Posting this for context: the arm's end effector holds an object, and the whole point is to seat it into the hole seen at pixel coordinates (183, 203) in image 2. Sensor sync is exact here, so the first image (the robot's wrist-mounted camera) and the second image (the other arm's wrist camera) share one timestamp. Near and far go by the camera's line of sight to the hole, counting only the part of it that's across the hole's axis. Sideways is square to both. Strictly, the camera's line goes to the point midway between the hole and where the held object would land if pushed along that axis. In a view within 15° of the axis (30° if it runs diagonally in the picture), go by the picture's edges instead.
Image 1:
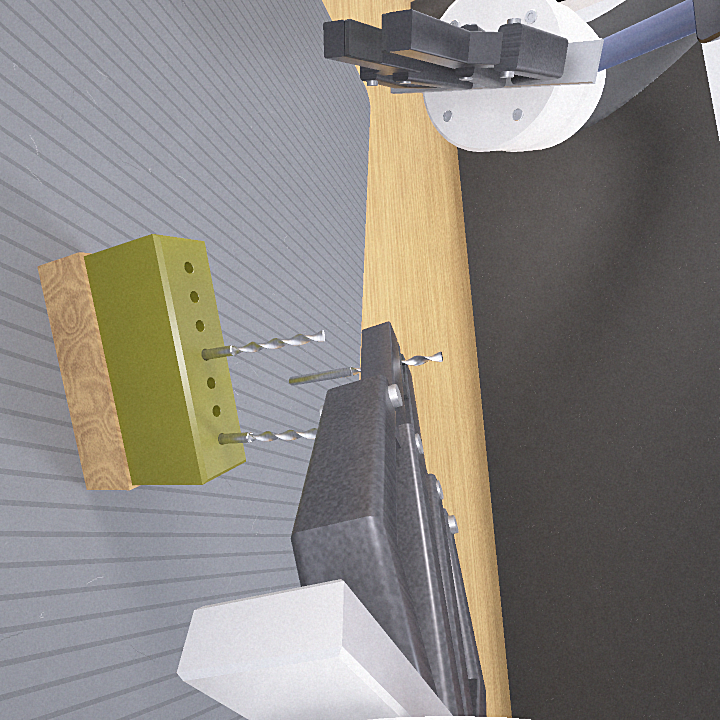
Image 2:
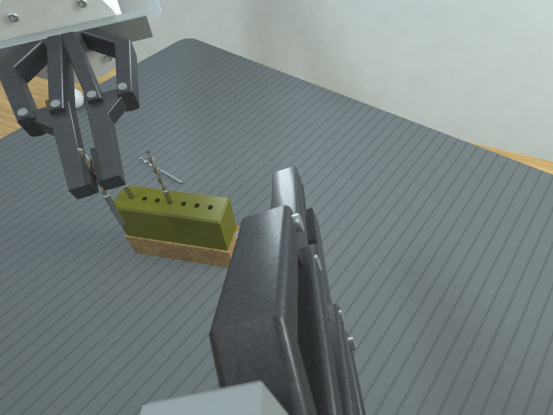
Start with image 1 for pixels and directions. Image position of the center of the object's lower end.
(290, 381)
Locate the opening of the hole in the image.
(200, 326)
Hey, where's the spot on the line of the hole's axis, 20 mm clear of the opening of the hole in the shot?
(255, 315)
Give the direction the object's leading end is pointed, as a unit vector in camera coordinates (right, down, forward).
[-0.89, 0.15, 0.43]
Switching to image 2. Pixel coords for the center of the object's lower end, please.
(122, 223)
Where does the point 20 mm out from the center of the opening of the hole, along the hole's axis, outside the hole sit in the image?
(173, 180)
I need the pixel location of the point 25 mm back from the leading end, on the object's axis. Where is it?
(105, 192)
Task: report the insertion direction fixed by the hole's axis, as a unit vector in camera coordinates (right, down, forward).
[0.06, 0.63, 0.77]
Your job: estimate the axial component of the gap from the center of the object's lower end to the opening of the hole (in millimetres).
9.8
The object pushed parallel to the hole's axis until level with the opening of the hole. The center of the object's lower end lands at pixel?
(129, 234)
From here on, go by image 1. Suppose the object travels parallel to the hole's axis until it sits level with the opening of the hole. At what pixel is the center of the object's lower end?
(267, 384)
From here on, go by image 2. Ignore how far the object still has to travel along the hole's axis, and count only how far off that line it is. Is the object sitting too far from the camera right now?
No
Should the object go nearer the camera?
No
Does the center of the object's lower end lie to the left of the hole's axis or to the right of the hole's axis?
left
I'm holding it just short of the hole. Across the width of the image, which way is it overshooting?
To the left.
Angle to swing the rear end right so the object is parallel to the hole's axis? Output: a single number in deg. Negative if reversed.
-2
